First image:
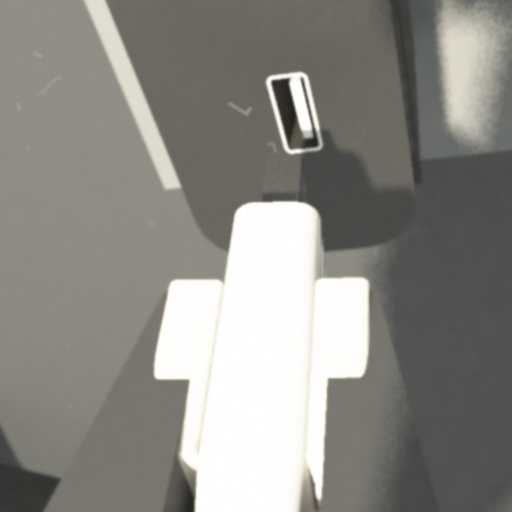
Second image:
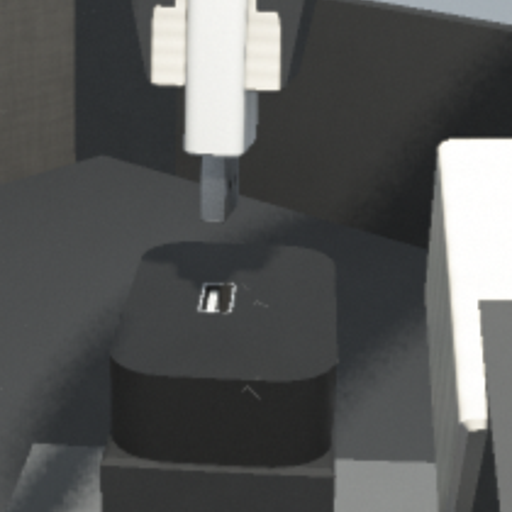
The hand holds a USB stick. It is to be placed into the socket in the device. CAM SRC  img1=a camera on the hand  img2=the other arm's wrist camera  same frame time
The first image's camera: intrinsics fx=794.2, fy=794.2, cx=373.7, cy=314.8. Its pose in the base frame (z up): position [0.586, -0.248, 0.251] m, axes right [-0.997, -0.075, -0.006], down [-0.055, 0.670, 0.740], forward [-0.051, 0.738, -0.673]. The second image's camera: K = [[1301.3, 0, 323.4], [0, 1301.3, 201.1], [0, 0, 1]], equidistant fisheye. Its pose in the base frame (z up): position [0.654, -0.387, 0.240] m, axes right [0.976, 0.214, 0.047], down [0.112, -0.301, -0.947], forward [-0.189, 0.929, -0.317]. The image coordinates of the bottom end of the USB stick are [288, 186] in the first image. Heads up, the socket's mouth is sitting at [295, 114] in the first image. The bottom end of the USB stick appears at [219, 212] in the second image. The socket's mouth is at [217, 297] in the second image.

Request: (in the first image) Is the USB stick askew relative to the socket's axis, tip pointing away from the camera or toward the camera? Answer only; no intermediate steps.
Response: Toward
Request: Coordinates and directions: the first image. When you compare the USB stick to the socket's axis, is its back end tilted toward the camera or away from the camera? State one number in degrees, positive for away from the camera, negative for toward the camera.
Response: 3
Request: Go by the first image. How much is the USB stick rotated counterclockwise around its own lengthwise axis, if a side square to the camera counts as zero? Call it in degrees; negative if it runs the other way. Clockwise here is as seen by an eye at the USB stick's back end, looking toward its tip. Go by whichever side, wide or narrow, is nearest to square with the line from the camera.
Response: 9
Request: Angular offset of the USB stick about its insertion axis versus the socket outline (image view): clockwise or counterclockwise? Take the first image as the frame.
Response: clockwise
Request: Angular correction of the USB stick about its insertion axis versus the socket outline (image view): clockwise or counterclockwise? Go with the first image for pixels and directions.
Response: counterclockwise
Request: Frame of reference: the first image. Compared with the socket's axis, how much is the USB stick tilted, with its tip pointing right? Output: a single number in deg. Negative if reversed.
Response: -1
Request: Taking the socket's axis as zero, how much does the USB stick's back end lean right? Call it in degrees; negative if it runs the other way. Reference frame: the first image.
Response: 1
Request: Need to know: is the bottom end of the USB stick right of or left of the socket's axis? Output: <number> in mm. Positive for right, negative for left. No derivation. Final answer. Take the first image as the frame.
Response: 0
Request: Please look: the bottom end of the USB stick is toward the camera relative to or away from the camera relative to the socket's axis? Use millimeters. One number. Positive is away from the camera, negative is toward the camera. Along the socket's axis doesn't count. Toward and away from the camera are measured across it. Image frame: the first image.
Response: 1
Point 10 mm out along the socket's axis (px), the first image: [290, 155]
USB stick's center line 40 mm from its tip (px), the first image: [265, 444]
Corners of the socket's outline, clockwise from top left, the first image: [268, 79], [303, 74], [320, 147], [288, 151]
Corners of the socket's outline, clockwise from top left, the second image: [206, 283], [233, 284], [229, 312], [200, 310]
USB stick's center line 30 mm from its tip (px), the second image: [223, 43]
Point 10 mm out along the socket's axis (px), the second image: [218, 245]
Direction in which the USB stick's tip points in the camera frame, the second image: [-0.04, 0.96, 0.27]
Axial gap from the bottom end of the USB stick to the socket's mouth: 16 mm
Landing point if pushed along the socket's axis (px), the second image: [217, 295]
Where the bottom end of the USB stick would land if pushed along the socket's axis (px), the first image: [297, 120]
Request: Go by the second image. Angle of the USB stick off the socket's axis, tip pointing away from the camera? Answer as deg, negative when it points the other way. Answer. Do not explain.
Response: -3
